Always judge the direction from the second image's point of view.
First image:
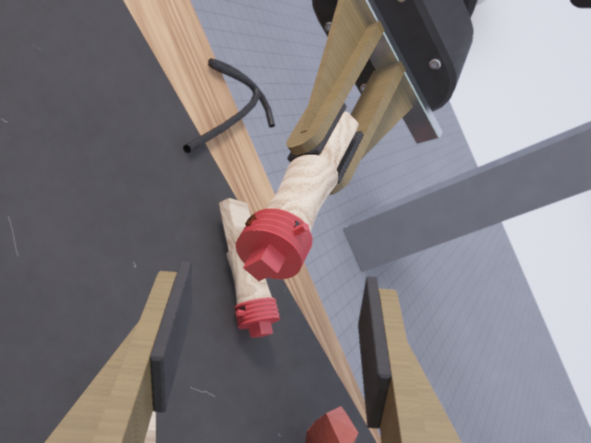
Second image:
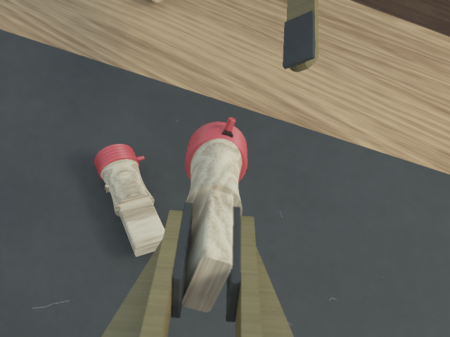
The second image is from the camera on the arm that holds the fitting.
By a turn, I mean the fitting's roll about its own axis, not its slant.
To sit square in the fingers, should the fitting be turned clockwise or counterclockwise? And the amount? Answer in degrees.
counterclockwise, 15 degrees
